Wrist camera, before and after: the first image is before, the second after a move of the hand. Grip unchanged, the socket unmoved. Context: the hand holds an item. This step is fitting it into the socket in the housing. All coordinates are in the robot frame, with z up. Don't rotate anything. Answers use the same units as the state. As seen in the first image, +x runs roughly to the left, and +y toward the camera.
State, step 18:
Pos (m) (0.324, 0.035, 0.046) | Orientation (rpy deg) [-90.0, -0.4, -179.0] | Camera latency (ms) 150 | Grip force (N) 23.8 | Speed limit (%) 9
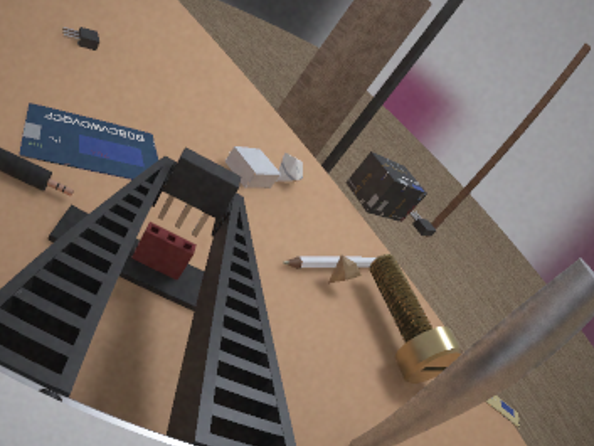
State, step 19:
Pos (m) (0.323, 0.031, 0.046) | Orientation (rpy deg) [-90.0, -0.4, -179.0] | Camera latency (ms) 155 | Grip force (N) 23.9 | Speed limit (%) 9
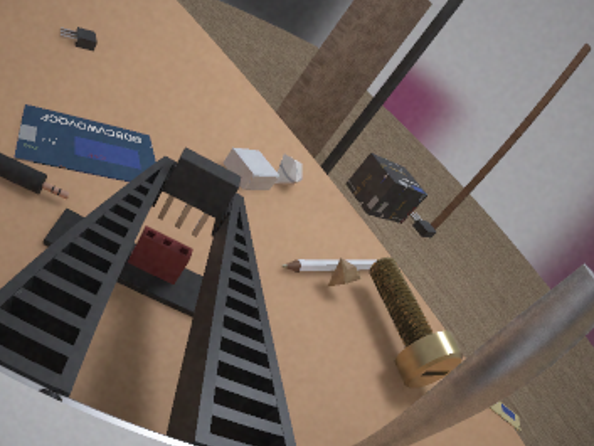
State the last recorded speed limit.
9%
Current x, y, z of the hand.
(0.323, 0.031, 0.046)
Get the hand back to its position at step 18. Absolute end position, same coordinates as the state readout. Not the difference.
(0.324, 0.035, 0.046)
